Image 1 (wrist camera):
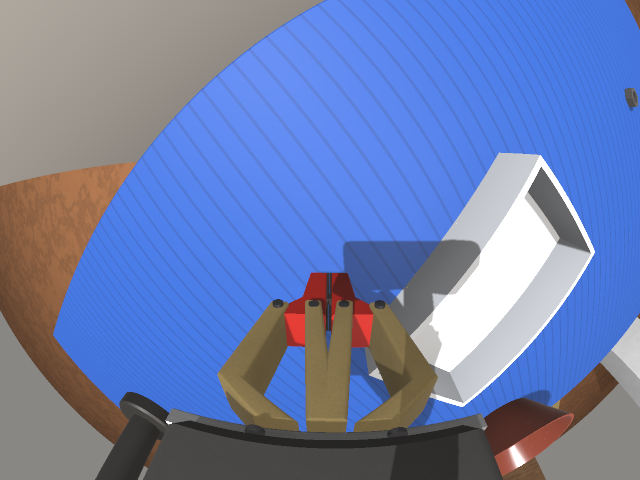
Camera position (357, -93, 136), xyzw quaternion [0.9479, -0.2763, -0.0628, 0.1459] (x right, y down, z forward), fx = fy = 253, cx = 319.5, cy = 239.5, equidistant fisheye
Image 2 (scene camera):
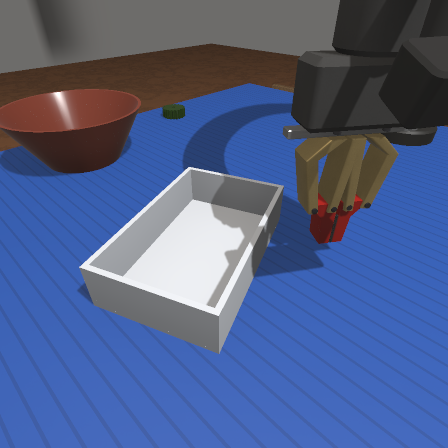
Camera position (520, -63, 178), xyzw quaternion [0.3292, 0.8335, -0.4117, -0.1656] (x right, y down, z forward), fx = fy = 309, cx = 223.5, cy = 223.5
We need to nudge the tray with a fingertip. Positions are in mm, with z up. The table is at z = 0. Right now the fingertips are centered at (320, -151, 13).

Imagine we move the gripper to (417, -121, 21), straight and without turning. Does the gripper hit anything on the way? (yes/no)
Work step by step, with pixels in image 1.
Path of the gripper's tip: (329, 287) to (463, 150)
Height above the table: 13 mm to 21 mm
Nothing is in the way.
Answer: no
